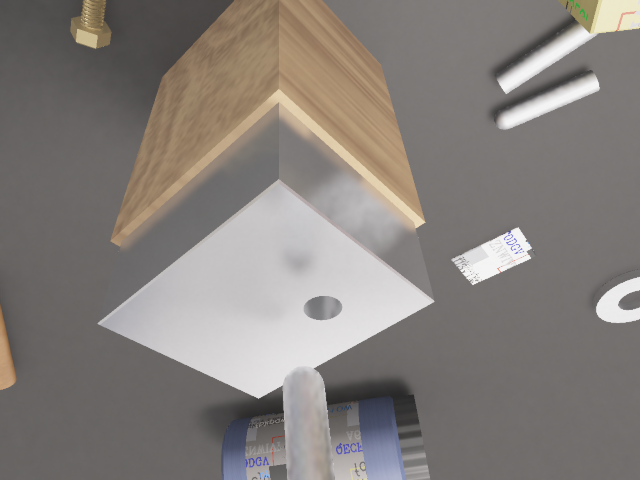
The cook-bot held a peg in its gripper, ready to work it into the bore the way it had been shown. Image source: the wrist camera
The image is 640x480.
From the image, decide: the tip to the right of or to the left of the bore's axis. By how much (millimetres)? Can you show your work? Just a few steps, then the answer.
Tip at (302, 369), bore at (322, 308)
Gap along the axis ≈ 11.9 mm
Pushed straight in, it lands at (300, 315)
Its miss has a component of 22.9 px to the left
Scale that way ≈ 5.25 px/mm
Offset = 22.9 / 5.25 = 4.4 mm
So: Left, 4.4 mm

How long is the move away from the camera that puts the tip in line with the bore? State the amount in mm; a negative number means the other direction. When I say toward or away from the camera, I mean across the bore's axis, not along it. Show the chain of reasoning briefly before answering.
Tip at (302, 369), bore at (322, 308)
Gap along the axis ≈ 11.9 mm
Pushed straight in, it lands at (300, 315)
Its miss has a component of 5.9 px further from the camera
Scale that way ≈ 3.24 px/mm
Offset = 5.9 / 3.24 = 1.8 mm
So: -1.8

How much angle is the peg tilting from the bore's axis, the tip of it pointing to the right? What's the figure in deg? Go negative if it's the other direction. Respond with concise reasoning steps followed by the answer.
Tip at (302, 369)
10 mm back along its center line: (306, 422)
If it were straight, that would be at (303, 423)
The difference has a component of 2.6 px to the right
At about 6.14 px/mm, that's 2.6 / 6.14 = 0.4 mm
Its rear end leans asin(0.4 / 10) = 2° that way, so its tip points to the left
So: -2
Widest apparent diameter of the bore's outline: 39 px
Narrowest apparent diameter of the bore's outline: 24 px
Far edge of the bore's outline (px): (323, 320)
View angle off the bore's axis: 52 deg
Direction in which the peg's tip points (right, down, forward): [-0.10, -0.70, 0.71]
